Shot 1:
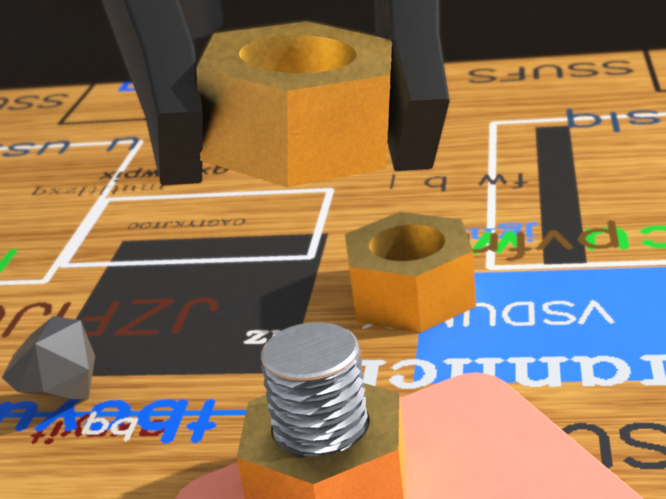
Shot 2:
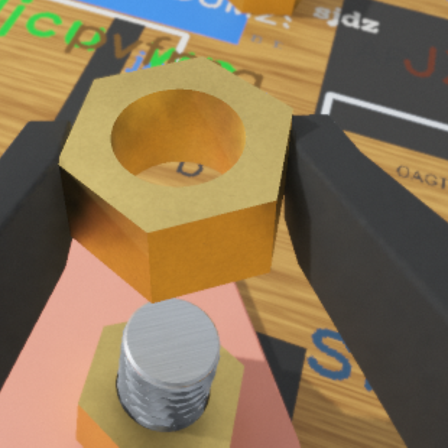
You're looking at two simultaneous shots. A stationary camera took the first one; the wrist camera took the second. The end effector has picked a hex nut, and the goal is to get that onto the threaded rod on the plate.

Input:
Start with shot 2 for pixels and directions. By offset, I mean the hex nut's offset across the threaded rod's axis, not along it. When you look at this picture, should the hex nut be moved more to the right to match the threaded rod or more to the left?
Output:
right
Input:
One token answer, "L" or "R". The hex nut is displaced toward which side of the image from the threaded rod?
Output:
L
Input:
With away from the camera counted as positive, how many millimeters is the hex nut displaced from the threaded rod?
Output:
-1.6 mm
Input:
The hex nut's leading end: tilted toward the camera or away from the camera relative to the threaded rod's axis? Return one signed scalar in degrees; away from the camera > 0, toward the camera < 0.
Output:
0.0
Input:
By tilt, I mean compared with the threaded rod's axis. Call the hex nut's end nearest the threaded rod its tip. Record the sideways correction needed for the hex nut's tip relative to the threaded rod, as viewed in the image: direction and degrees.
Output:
Left, 7.3°
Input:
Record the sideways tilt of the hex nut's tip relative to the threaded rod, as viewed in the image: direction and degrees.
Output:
Right, 7.3°
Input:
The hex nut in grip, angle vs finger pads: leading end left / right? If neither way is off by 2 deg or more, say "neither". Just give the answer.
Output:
neither
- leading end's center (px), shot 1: (297, 144)
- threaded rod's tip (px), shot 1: (309, 347)
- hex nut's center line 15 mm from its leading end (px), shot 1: (297, 78)
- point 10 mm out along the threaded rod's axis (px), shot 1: (304, 311)
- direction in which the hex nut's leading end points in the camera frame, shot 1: [-0.02, 0.88, 0.47]
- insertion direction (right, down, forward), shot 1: [0.11, 0.88, 0.47]
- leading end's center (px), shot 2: (179, 207)
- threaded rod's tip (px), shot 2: (172, 338)
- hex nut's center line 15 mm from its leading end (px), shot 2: (178, 155)
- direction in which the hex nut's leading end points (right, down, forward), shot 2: [0.04, 0.76, 0.65]
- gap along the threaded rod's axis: 50.9 mm
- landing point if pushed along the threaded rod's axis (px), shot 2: (156, 341)
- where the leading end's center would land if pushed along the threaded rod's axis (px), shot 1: (324, 342)
